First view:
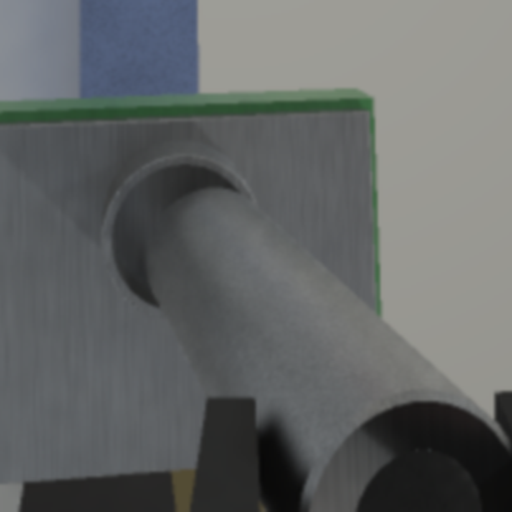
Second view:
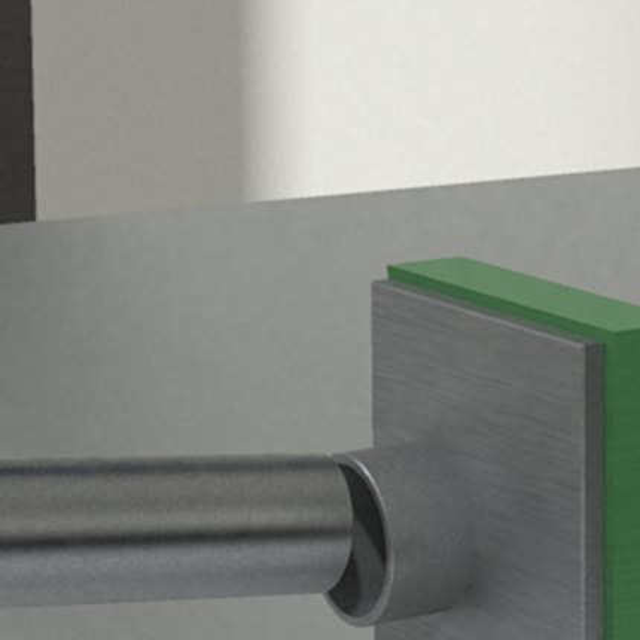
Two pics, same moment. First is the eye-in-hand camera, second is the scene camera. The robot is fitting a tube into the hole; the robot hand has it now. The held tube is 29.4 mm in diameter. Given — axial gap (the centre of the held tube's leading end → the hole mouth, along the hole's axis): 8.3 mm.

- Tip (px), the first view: (211, 256)
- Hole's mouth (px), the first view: (183, 237)
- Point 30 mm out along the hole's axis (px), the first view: (193, 279)
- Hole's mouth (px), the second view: (347, 540)
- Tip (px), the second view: (317, 522)
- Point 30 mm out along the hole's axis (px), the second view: (219, 563)
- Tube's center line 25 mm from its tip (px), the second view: (210, 526)
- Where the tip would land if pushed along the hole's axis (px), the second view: (352, 516)
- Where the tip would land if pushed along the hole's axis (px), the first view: (207, 245)
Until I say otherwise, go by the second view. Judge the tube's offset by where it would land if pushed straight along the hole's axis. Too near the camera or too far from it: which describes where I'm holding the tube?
Too near the camera.
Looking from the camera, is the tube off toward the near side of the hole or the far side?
Near side
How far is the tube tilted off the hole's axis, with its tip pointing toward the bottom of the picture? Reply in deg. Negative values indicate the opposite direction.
7
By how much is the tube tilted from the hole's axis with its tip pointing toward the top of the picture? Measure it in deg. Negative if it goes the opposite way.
-7
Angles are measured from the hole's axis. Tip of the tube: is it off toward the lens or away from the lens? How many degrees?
Away from the lens, 2°
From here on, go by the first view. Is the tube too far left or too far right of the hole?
right
